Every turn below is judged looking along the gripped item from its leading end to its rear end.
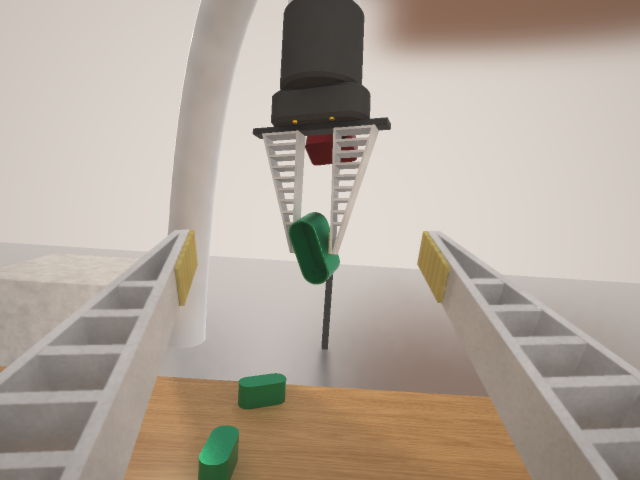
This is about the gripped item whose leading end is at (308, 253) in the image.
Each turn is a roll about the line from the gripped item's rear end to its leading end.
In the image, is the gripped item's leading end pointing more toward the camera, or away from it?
Toward
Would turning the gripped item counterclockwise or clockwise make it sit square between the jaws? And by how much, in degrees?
13.4 degrees clockwise
